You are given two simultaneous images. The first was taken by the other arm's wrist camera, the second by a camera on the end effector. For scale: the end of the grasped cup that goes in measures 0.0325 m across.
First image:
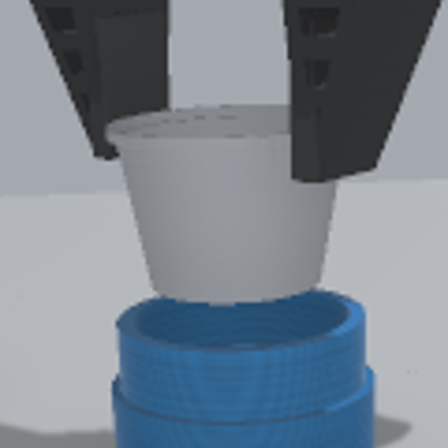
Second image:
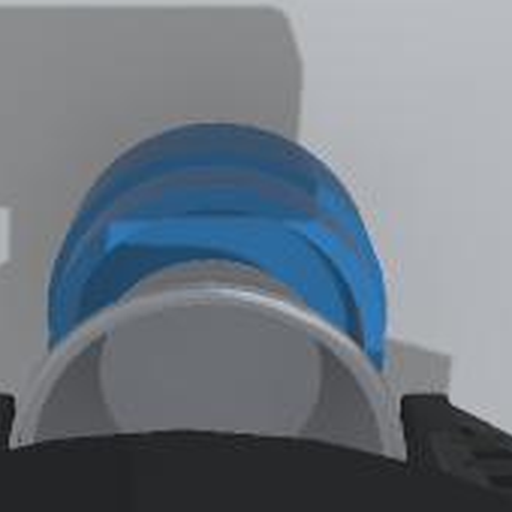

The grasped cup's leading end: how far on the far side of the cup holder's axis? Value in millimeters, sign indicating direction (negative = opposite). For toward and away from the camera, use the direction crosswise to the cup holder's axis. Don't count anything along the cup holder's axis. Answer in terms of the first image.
0.5
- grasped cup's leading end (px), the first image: x=236, y=281
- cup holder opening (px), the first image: x=240, y=315
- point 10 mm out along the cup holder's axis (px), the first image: x=238, y=264
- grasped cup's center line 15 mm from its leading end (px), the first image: x=233, y=202
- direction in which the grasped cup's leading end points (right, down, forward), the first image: [0.05, 0.91, 0.40]
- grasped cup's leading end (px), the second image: x=210, y=372
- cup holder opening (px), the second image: x=216, y=353
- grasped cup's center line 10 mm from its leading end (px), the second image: x=209, y=403
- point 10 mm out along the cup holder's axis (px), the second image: x=215, y=382
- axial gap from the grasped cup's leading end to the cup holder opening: 6.6 mm
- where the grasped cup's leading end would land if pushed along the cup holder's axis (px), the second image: x=211, y=353
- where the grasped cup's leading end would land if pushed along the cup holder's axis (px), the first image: x=237, y=314
